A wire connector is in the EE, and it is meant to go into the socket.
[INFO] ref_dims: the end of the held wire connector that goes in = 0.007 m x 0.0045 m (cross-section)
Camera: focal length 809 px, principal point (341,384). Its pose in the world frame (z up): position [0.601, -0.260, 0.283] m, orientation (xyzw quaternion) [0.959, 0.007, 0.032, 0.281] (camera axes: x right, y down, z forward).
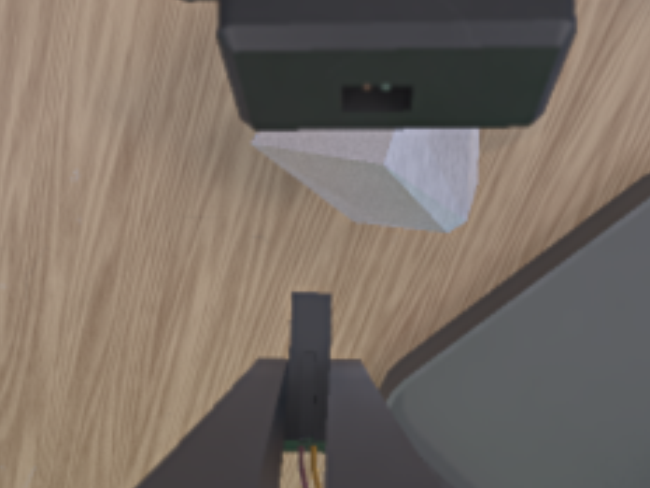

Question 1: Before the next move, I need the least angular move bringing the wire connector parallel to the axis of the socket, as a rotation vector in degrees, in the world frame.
[16, 1, 1]
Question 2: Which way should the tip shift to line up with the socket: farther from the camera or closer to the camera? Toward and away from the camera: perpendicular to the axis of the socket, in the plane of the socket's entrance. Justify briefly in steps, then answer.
Tip at (312,298), socket at (376,99)
Gap along the axis ≈ 1.8 mm
Pushed straight in, it lands at (312,288)
Its miss has a component of 176.7 px farther from the camera
Scale that way ≈ 2.88 px/mm
Offset = 176.7 / 2.88 = 61.4 mm
So: Closer
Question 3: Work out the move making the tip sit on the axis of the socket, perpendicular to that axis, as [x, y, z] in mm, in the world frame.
[4.9, 43.1, 44.2]
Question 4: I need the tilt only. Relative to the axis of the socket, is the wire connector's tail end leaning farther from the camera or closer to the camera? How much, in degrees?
16° closer
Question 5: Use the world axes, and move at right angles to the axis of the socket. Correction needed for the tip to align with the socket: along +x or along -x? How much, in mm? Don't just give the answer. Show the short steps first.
Move right ≈ 8.3 mm, along [1.00, 0.02, 0.05]
Move farther from the camera ≈ -61.3 mm, along [0.05, -0.70, -0.71]
x: 8.3 × 1.0 + -61.3 × 0.05 = 5.2 mm
So: 5.2 mm +x
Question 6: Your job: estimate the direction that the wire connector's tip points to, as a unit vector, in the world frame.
[0.05, 0.50, -0.86]
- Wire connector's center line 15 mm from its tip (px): (309,373)
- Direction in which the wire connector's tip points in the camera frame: [0.01, -0.89, 0.46]
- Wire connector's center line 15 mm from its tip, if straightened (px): (311,381)
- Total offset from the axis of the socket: 61.9 mm
